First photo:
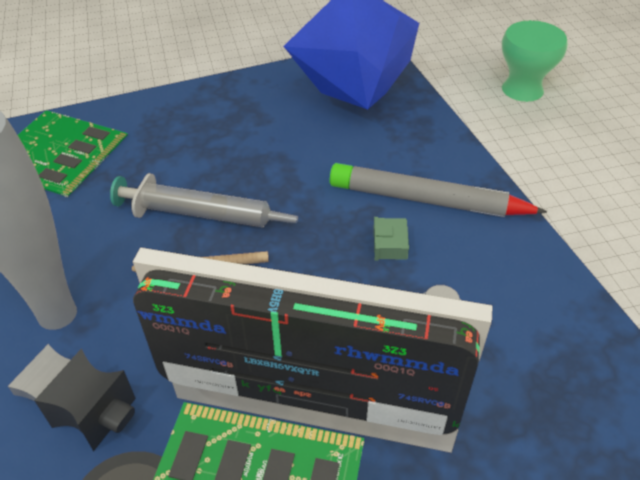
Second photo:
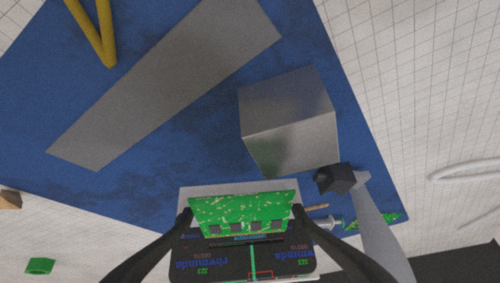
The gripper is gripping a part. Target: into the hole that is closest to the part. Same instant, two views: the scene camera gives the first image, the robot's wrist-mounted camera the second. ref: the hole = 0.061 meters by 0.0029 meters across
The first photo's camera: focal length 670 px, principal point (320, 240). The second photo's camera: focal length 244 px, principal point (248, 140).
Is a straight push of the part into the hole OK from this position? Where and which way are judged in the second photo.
Yes. It's lined up and straight, so slide it straight in.
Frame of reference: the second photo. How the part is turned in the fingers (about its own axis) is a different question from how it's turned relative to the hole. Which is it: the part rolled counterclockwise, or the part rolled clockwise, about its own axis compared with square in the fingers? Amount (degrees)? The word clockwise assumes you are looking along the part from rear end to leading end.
counterclockwise, 2 deg
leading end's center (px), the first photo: (272, 420)
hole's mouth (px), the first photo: (289, 360)
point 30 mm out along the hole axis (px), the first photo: (266, 440)
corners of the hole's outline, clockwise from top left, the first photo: (204, 342), (377, 374), (377, 379), (206, 347)
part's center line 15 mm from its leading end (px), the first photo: (259, 464)
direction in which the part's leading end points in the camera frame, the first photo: [0.21, -0.72, 0.66]
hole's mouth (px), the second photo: (246, 243)
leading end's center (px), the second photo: (245, 233)
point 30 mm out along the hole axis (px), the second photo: (245, 230)
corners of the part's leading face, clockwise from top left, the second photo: (206, 236), (283, 229), (284, 231), (206, 238)
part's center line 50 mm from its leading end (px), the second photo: (242, 204)
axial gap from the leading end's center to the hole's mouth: 23 mm
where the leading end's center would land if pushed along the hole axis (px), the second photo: (246, 243)
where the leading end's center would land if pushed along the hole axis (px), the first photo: (290, 360)
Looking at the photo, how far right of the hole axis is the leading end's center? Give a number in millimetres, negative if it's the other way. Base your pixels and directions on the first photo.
0
